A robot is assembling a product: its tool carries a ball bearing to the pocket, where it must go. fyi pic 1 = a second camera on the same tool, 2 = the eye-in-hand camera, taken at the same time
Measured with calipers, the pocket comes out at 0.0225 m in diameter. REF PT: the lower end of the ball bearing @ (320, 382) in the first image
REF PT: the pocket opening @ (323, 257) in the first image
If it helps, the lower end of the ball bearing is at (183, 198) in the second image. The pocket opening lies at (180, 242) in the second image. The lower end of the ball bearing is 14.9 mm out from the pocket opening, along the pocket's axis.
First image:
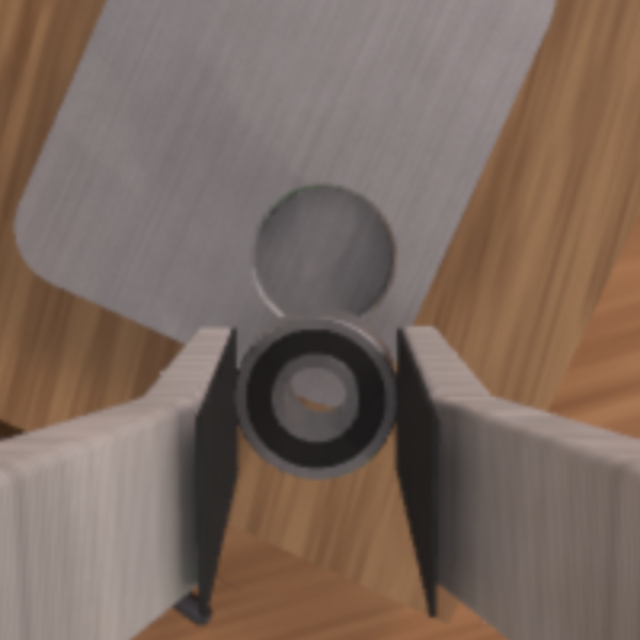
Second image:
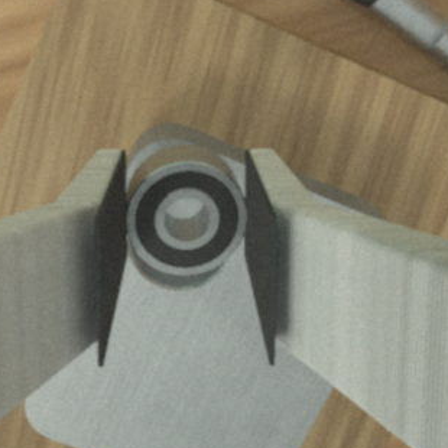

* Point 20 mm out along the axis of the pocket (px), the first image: (318, 268)
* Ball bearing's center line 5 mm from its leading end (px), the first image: (317, 390)
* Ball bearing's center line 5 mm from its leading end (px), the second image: (185, 209)
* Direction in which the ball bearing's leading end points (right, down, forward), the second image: [-0.09, -0.20, 0.98]
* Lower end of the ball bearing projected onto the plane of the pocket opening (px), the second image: (180, 170)
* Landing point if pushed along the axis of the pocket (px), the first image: (324, 362)
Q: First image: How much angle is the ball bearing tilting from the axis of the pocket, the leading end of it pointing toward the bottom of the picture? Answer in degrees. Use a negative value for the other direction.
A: 0
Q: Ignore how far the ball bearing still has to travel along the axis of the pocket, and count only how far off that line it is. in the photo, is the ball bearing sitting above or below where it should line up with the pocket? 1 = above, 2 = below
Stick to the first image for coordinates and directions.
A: 2
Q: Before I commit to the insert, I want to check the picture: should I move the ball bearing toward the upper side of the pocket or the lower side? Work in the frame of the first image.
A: Move it toward the upper side in the picture.
